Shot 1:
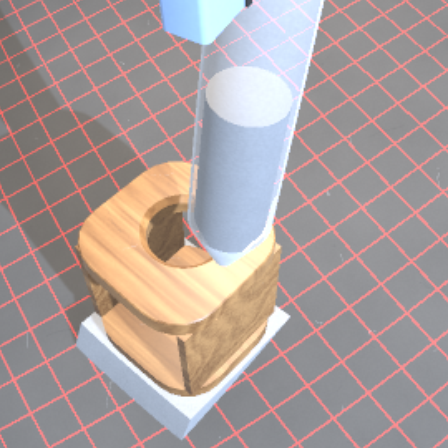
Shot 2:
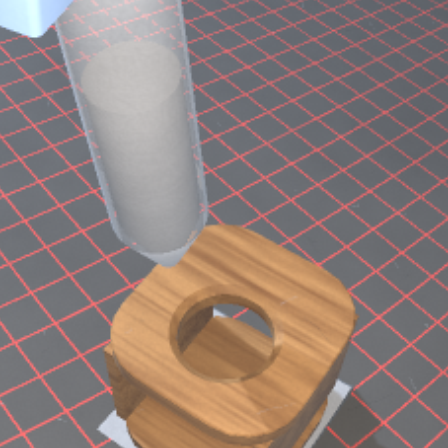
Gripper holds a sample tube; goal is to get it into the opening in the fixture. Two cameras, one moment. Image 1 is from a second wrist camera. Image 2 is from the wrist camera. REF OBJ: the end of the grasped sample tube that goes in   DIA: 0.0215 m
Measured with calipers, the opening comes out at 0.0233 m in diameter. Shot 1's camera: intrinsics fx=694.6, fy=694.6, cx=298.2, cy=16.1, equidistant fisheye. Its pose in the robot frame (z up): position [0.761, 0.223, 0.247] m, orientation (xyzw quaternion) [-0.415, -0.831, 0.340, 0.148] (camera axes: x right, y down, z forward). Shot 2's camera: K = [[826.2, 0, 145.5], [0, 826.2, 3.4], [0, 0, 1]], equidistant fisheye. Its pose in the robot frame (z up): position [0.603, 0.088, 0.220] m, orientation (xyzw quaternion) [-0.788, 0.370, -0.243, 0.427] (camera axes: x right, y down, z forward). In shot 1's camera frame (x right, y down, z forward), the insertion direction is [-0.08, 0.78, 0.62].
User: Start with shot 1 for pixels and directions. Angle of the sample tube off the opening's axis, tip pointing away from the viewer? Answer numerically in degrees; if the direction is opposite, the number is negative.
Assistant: 0
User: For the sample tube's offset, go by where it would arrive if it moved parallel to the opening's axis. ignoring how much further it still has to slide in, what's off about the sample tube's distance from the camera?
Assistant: it's too close
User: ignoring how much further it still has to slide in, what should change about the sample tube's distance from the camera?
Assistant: make it farther
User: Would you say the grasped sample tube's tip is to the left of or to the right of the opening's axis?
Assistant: Right
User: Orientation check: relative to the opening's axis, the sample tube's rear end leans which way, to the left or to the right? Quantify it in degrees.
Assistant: Right, 5 degrees
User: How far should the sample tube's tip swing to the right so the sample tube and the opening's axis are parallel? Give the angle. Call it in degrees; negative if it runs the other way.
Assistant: 5
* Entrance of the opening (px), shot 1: (184, 230)
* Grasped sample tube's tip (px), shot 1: (223, 258)
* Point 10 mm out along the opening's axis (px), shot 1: (182, 210)
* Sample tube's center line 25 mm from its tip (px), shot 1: (232, 204)
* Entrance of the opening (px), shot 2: (226, 332)
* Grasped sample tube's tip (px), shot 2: (168, 257)
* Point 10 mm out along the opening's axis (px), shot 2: (227, 312)
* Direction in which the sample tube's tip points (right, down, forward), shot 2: [0.13, 0.75, 0.65]
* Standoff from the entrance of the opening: 10.3 mm
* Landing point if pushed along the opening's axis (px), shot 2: (169, 279)
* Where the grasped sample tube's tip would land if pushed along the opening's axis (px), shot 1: (224, 276)
